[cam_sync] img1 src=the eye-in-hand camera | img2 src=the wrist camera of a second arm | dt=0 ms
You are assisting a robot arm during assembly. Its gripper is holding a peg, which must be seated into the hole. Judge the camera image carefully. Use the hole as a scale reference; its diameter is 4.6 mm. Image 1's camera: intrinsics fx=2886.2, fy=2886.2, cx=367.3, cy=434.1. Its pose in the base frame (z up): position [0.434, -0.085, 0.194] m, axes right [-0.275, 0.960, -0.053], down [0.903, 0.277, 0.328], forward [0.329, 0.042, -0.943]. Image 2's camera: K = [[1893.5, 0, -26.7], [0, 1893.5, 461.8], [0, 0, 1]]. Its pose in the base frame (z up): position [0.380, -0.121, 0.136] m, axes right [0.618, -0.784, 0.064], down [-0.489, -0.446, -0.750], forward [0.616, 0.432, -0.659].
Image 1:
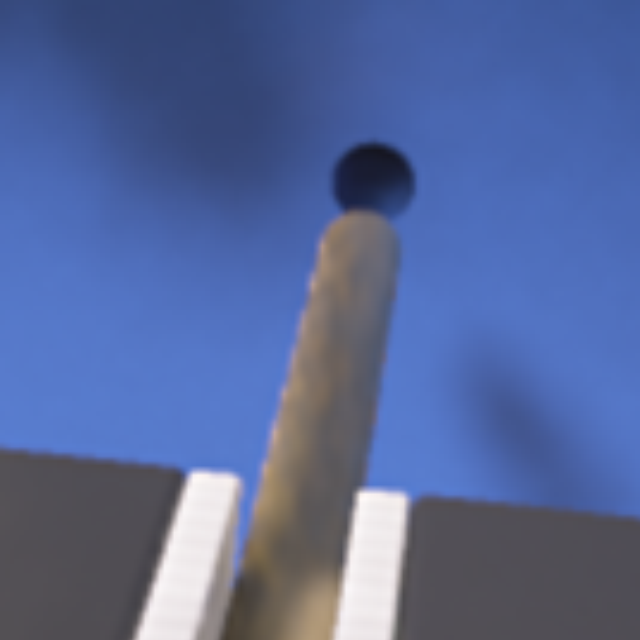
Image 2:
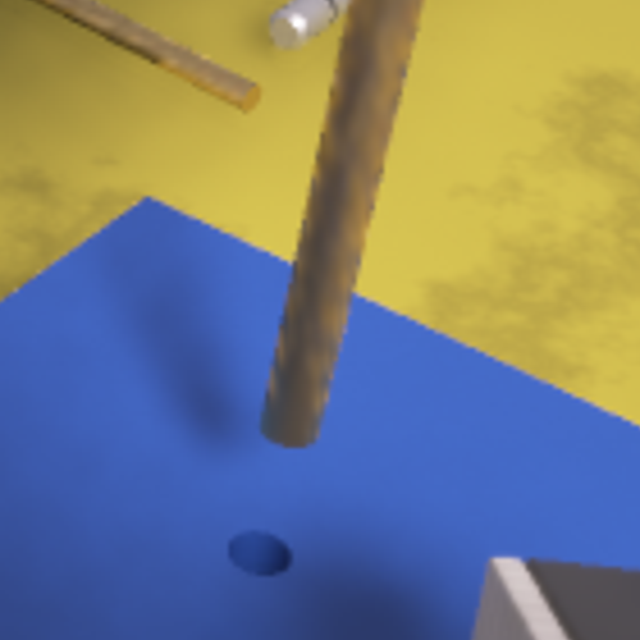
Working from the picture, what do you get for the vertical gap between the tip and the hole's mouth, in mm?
11 mm

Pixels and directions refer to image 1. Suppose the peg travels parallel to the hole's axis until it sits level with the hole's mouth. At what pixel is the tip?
(373, 195)

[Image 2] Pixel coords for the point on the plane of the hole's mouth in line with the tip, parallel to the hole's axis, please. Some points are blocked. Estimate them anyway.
(262, 547)

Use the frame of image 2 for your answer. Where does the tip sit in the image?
(289, 428)

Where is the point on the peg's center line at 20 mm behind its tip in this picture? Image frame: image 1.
(336, 373)

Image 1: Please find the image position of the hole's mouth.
(373, 183)

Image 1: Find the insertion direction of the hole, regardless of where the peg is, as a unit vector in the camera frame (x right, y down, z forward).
[0.05, -0.33, 0.94]

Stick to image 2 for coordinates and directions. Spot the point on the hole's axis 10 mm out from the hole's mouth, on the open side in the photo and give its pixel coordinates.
(283, 447)

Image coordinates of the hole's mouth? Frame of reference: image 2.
(259, 553)

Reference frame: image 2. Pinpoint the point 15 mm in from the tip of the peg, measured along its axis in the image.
(330, 246)

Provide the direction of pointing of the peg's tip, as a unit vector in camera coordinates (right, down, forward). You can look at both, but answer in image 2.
[-0.06, 0.75, 0.66]

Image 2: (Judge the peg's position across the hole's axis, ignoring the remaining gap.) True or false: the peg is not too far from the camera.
False

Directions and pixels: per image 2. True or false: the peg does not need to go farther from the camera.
True

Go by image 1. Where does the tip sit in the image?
(361, 251)

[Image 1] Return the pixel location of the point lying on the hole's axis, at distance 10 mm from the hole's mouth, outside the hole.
(363, 232)

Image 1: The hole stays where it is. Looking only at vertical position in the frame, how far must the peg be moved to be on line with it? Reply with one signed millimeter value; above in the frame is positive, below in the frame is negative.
+1 mm
